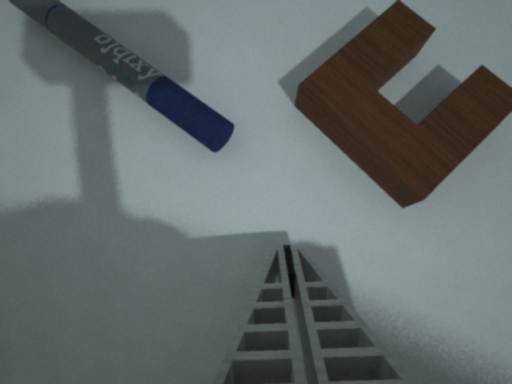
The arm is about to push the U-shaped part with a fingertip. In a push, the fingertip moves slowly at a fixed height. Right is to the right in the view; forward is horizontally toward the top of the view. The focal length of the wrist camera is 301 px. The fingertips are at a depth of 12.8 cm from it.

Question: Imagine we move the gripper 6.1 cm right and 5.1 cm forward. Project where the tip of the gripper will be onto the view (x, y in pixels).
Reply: [417, 143]

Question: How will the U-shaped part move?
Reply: It slides, and turns counterclockwise by about 25° (seen from above).

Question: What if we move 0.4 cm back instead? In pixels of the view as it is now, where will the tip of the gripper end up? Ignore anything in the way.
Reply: [286, 267]
